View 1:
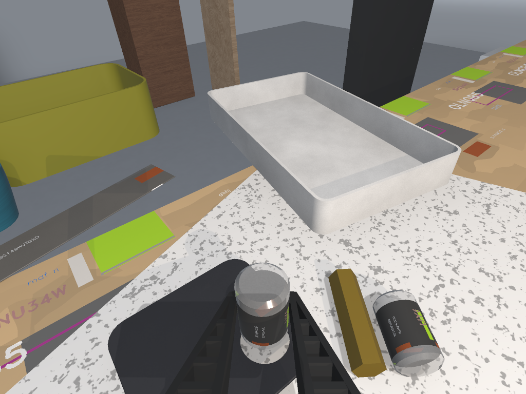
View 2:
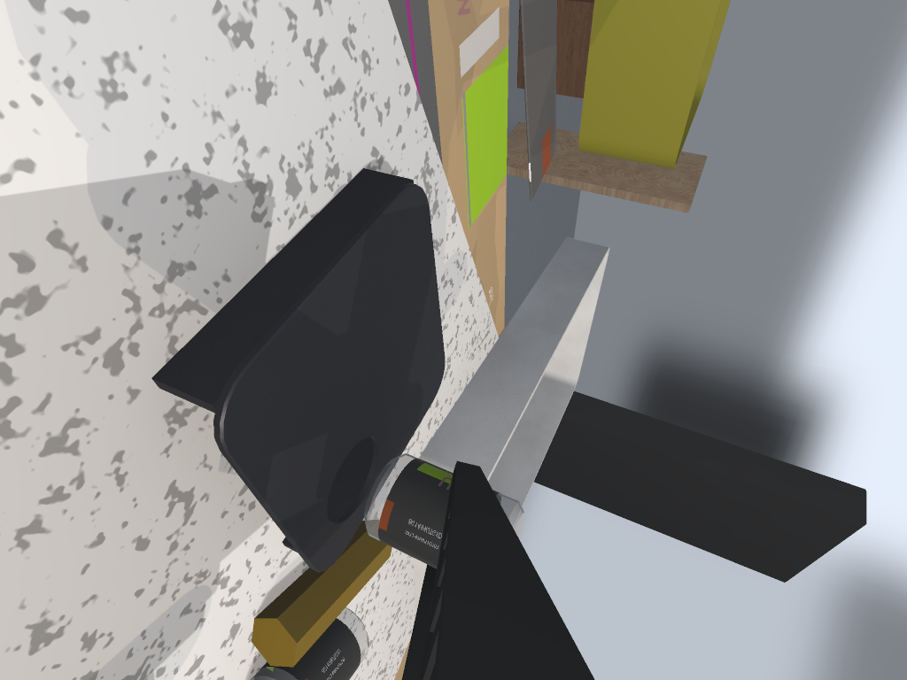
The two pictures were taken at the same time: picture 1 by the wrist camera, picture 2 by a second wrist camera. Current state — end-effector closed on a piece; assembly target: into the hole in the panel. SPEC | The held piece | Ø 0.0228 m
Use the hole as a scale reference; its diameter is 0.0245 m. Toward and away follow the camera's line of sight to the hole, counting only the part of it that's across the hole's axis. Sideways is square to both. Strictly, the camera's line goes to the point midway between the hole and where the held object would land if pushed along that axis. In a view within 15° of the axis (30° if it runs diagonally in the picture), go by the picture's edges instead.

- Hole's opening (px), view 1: (264, 338)
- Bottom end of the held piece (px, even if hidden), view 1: (264, 327)
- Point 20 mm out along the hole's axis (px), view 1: (263, 316)
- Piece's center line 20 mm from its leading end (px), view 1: (263, 303)
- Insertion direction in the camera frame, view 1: [0.04, 0.78, 0.63]
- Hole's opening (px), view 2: (354, 480)
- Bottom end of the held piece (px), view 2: (383, 491)
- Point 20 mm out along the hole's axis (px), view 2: (420, 509)
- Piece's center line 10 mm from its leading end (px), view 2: (417, 506)
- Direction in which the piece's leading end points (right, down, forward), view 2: [-0.90, -0.30, 0.32]
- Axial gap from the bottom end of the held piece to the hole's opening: 0.88 cm
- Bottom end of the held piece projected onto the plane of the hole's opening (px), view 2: (356, 478)
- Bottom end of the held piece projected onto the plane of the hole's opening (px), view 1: (264, 336)
